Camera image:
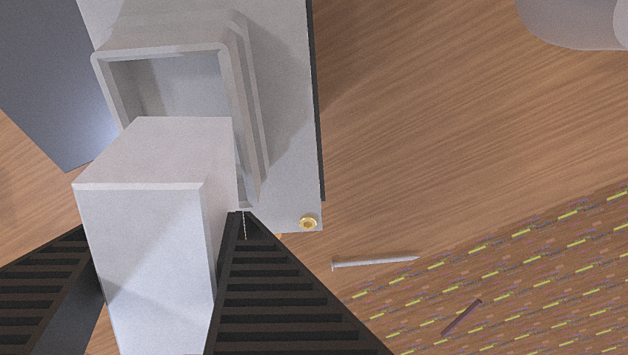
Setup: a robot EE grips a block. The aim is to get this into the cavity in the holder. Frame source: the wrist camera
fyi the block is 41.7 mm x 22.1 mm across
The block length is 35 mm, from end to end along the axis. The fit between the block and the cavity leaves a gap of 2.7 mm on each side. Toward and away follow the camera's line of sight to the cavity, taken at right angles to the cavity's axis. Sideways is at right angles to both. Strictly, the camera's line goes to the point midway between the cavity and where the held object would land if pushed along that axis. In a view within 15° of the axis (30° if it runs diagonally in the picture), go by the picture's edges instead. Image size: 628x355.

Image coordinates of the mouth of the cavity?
(184, 141)
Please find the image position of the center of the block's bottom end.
(195, 191)
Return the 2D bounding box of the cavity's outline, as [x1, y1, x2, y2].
[105, 55, 247, 209]
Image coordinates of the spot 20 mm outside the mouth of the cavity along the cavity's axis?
(166, 185)
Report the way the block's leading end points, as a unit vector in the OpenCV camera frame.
[-0.03, -0.47, 0.88]
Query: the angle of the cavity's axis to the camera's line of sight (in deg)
34.4°
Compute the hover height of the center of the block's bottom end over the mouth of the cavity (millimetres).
14.0 mm
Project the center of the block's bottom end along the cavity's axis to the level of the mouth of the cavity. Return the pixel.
(205, 161)
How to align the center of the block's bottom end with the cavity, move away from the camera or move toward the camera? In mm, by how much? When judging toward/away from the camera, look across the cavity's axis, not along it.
toward, 3.9 mm
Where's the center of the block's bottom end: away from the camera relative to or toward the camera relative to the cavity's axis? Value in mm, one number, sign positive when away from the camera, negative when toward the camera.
3.9
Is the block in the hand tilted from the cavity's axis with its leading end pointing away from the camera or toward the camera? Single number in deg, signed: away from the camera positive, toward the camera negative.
7.7
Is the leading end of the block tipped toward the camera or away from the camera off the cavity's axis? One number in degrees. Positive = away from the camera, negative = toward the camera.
7.7
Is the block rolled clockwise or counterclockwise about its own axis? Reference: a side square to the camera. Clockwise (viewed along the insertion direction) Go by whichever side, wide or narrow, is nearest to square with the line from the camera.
counterclockwise
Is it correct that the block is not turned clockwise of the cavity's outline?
No
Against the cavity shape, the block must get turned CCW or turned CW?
CCW
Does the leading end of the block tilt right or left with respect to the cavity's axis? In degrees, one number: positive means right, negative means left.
3.3
